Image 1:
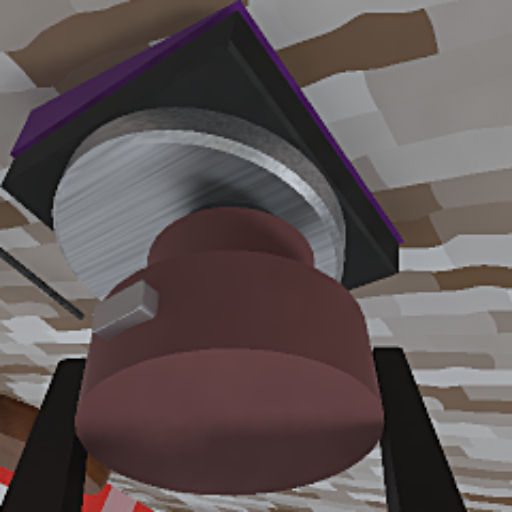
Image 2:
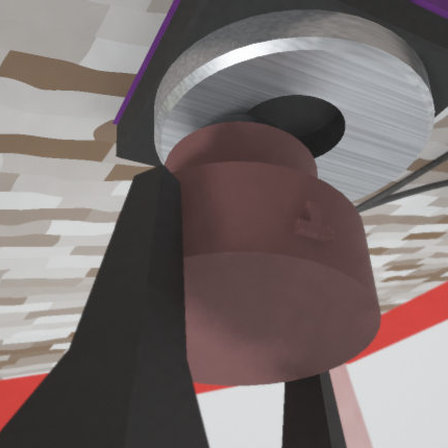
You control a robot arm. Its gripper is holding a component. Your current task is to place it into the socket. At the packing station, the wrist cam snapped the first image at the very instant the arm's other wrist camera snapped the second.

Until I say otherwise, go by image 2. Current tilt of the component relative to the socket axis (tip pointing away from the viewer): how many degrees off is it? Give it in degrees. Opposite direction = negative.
9
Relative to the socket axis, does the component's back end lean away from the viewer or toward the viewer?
toward
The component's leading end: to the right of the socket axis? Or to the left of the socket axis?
left
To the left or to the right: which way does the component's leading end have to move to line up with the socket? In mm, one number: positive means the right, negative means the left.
12.8
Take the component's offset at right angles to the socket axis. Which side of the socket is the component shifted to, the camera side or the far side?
The far side, 2.3 mm.
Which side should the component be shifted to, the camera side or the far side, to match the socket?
The camera side, 2.3 mm.
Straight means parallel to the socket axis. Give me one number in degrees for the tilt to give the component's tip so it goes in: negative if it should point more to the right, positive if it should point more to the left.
+2°
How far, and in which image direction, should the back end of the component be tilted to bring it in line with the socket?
2° to the right
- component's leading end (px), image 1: x=231, y=242
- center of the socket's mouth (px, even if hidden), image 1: x=224, y=267
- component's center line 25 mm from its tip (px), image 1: x=231, y=329
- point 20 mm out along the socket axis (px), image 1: x=211, y=331
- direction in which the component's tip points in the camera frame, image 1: [-0.04, -0.85, 0.53]
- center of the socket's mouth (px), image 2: x=290, y=132
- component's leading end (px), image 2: x=241, y=153
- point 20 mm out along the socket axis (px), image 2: x=297, y=201
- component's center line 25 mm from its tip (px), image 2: x=241, y=233
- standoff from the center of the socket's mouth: 3.6 mm
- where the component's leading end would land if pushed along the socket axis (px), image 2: x=240, y=141
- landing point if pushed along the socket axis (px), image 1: x=234, y=231
